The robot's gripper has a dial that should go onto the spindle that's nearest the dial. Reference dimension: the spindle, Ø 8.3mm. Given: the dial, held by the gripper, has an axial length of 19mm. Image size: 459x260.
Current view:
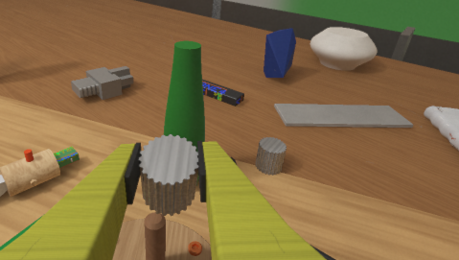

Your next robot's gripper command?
Tilt the dial's top 14.8° away from the camera, pivoting on its bottom. Move the dial 5.3 mm left and 3.1 mm away from the camera. Then slide it straight on.
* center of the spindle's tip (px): [154, 218]
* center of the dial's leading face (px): [169, 190]
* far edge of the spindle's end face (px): [155, 212]
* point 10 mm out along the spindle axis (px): [154, 199]
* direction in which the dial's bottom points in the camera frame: [-0.06, 0.74, 0.67]
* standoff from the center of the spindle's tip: 17.4 mm
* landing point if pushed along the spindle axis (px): [168, 224]
